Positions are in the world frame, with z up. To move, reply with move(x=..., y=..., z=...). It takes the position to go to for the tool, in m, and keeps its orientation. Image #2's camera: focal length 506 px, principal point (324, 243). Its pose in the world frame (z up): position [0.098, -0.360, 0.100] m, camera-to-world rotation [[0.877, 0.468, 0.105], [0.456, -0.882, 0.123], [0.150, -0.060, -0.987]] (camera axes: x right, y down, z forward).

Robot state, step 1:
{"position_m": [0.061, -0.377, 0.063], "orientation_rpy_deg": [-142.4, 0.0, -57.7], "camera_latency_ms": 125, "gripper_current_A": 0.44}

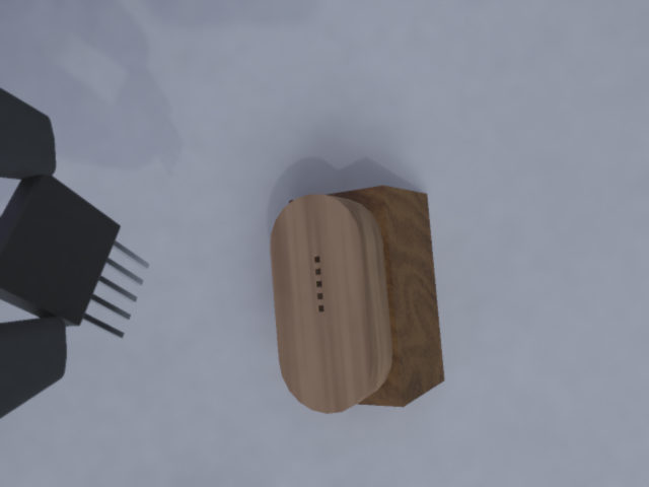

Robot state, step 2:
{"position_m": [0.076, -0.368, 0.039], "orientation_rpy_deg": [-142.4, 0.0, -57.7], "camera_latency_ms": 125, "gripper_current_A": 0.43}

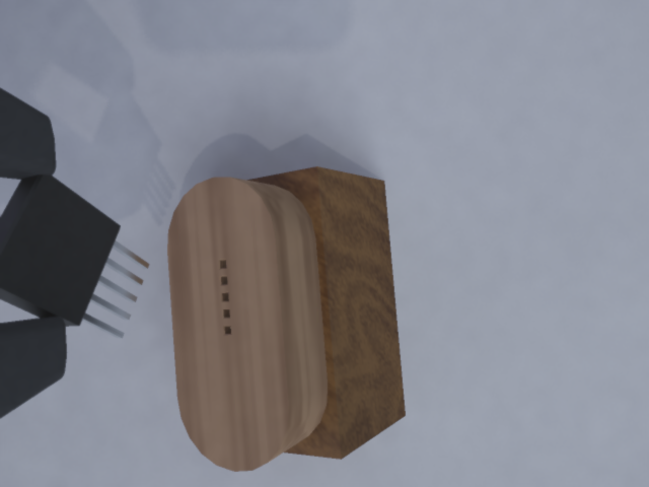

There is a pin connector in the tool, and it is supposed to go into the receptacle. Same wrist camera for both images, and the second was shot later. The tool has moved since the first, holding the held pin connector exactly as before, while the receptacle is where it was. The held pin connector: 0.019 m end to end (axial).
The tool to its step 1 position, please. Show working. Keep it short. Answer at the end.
Now at [0.076, -0.368, 0.039]
Move by [-0.015, -0.009, 0.024]
x: 0.076 - 0.015 = 0.061
y: -0.368 - 0.009 = -0.377
z: 0.039 + 0.024 = 0.063
So: move(x=0.061, y=-0.377, z=0.063)
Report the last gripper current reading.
0.43 A
